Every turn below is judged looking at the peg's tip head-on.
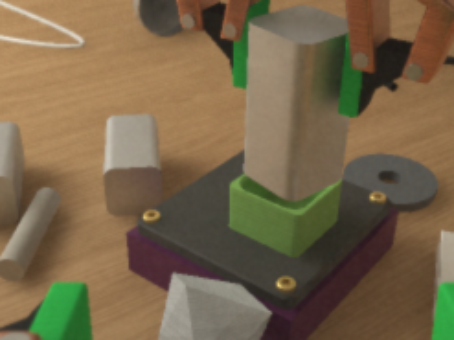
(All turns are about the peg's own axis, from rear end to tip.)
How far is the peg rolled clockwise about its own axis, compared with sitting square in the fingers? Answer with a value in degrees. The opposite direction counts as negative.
-20
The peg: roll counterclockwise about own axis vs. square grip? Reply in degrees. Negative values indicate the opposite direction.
20
